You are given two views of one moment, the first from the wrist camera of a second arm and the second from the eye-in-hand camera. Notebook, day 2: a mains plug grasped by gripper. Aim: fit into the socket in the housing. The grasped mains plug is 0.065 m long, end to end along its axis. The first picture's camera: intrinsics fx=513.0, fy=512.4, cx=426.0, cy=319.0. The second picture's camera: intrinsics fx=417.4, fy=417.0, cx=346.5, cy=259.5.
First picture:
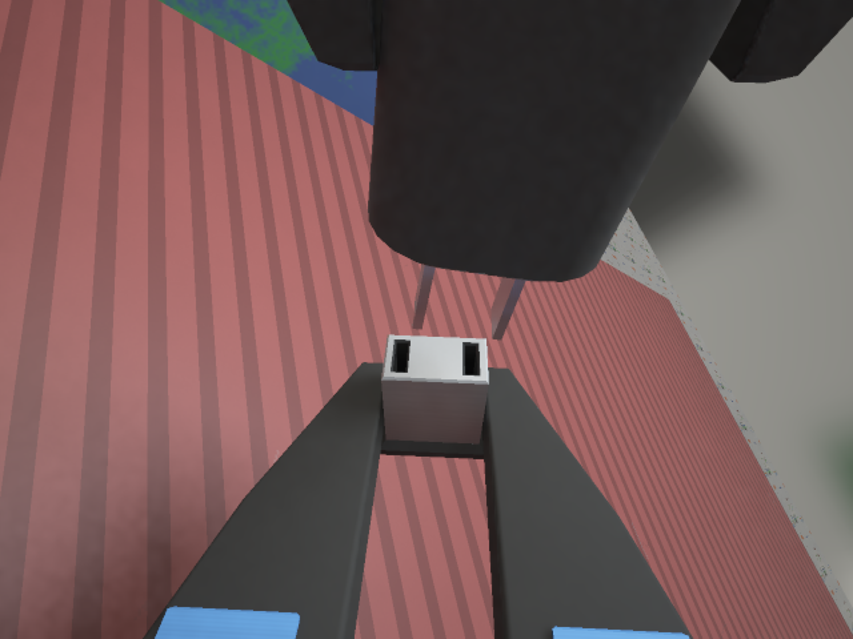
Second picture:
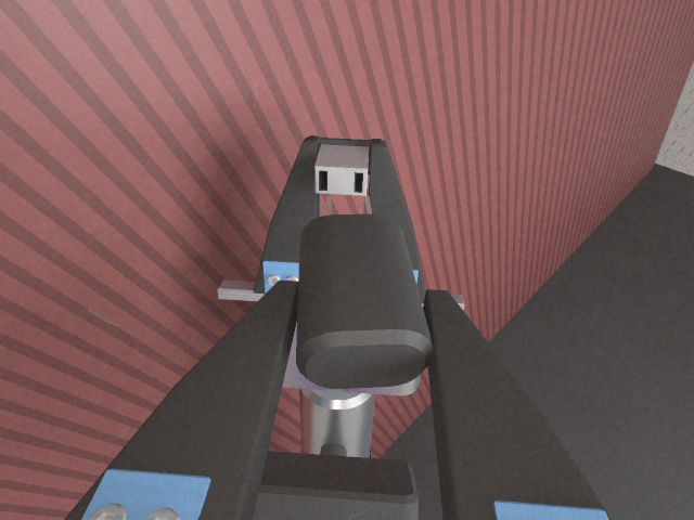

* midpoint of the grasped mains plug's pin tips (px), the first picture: (456,320)
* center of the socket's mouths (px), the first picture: (435,357)
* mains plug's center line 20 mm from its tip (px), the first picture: (485,223)
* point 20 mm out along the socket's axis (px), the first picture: (439,271)
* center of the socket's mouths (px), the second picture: (340,181)
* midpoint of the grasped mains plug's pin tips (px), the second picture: (347,203)
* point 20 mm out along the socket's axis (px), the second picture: (335,210)
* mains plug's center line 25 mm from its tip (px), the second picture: (352,251)
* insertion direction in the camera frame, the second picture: [0.07, -0.61, 0.79]
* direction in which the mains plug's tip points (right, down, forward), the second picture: [-0.06, -0.67, 0.74]
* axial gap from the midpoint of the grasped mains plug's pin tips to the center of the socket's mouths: 11.5 mm
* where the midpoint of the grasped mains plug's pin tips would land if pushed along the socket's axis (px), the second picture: (349,187)
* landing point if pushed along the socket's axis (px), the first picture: (453,366)
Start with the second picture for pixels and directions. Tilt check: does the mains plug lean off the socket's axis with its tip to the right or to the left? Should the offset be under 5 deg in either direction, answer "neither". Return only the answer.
left
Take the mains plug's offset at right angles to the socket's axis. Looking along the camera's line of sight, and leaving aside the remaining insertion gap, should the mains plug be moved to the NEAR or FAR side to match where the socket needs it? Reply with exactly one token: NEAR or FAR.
NEAR
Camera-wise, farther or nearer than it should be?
Farther
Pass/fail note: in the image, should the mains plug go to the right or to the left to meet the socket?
To the left
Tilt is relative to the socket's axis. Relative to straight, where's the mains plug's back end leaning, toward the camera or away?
It's leaning away from the camera.
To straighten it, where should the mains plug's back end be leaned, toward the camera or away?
It should be leaned toward the camera.
